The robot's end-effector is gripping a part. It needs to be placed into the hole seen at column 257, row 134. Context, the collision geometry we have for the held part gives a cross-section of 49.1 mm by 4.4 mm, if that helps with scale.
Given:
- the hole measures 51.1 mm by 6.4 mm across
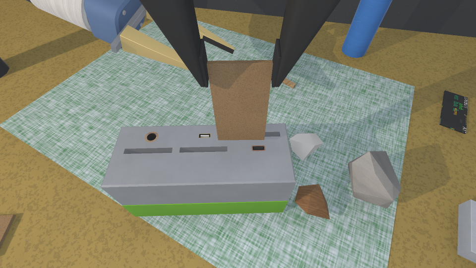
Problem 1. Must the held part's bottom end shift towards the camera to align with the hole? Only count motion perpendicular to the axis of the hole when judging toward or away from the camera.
No
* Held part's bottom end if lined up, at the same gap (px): (257, 130)
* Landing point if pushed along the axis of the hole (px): (241, 142)
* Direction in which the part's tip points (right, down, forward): [0.02, 0.62, 0.79]
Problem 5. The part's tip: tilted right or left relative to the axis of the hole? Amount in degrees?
1 deg right
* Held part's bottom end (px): (241, 138)
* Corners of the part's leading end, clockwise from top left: (218, 137), (264, 136), (264, 139), (218, 140)
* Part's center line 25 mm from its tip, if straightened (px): (241, 123)
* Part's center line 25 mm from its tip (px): (240, 123)
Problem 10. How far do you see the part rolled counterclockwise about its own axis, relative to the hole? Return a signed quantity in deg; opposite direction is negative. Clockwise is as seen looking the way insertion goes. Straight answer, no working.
-2
